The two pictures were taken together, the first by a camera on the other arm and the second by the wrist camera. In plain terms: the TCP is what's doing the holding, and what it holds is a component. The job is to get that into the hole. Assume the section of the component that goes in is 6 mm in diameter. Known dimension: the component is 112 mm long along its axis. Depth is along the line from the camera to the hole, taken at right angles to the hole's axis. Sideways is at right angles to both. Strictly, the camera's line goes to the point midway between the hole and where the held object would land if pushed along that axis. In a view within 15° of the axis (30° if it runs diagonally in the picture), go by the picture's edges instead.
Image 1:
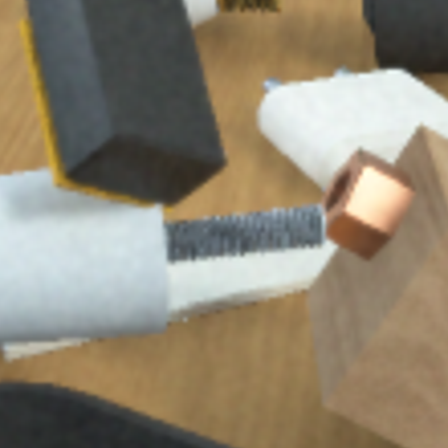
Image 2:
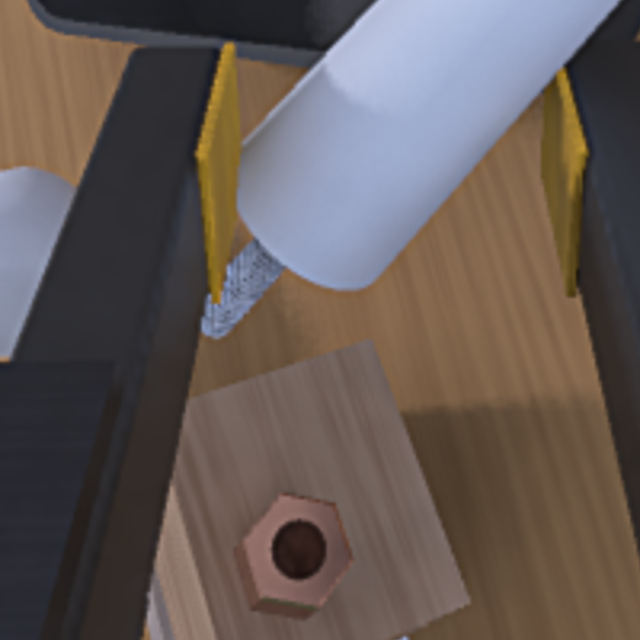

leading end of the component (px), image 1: (321, 225)
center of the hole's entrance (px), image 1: (338, 190)
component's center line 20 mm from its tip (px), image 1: (177, 241)
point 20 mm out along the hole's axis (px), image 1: (225, 129)
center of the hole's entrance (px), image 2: (299, 549)
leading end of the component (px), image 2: (209, 319)
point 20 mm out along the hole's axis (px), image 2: (329, 517)
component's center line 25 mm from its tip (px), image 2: (316, 201)
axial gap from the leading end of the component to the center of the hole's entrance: 8.0 mm
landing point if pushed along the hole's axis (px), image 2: (202, 338)
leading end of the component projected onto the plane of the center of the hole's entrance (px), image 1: (371, 252)
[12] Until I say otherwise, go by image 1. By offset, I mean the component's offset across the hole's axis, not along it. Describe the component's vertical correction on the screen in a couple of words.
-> Move it up
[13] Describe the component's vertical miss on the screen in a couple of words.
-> Too far down
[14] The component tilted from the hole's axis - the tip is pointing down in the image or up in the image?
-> up
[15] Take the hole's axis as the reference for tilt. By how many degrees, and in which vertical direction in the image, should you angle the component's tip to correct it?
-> 33° down
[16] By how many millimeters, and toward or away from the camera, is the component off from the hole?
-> 29.7 mm toward the camera.
